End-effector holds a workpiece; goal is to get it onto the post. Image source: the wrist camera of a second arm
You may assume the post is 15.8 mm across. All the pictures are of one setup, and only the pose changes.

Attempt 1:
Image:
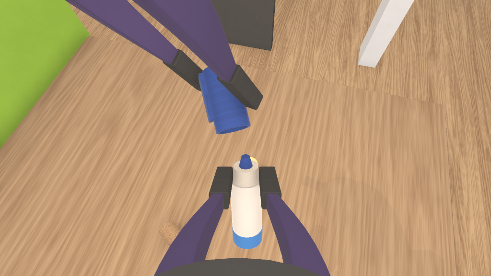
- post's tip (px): (245, 156)
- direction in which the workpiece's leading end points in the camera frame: [0.24, 0.97, -0.07]

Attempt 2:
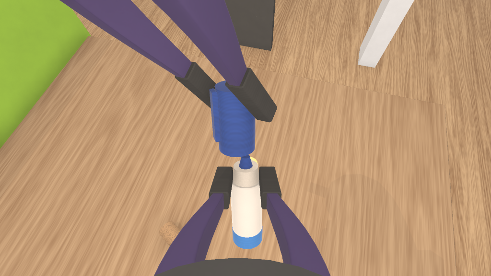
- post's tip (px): (245, 156)
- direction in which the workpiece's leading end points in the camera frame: [0.00, 0.86, 0.50]

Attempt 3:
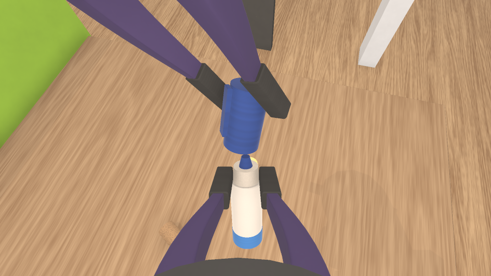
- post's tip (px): (245, 156)
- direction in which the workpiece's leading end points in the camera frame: [-0.15, 0.83, 0.53]

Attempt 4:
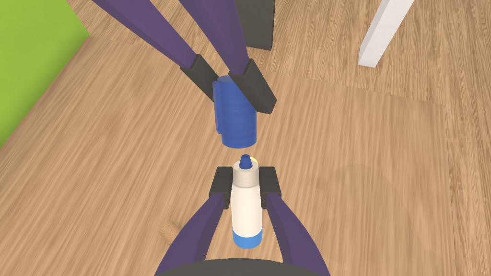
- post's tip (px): (245, 156)
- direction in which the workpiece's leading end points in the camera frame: [0.02, 0.90, 0.44]
